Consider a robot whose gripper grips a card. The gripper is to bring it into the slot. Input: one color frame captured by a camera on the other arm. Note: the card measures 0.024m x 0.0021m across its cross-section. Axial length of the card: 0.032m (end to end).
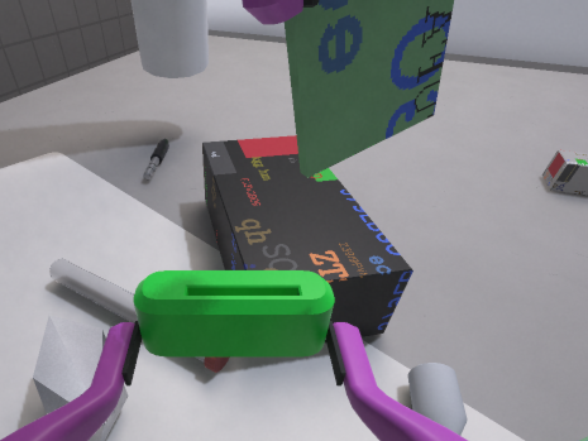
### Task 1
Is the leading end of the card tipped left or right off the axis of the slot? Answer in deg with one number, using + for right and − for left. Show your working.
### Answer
Leading end at (367, 144)
10 mm back along its center line: (370, 77)
If it were straight, that would be at (384, 72)
The difference has a component of 14.6 px left
At about 7.33 px/mm, that's 14.6 / 7.33 = 2.0 mm
Its rear end leans asin(2.0 / 10) = 12° that way, so its leading end points right
Final answer: 12
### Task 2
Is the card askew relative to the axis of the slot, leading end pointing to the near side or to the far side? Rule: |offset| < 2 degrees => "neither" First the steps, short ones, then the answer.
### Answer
If it were straight, the card would be seen about 73° from end-on
It's seen about 61° from end-on
Its rear end leans 73 - 61 = 12° to the near side, so its leading end points to the far side
Final answer: Far side
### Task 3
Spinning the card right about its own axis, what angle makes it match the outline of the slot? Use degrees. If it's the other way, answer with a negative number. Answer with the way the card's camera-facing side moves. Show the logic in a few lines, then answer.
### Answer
Across its leading end, its midline runs from (304, 176) to (428, 114)
Matched to the slot, that would run from (293, 161) to (447, 126)
So it's rolled about 24° right
Final answer: -24
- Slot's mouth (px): (243, 289)
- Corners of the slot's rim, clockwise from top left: (187, 285), (298, 285), (300, 294), (186, 294)
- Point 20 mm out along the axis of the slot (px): (244, 205)
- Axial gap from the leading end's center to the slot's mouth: 31.2 mm
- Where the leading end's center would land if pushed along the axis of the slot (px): (333, 293)
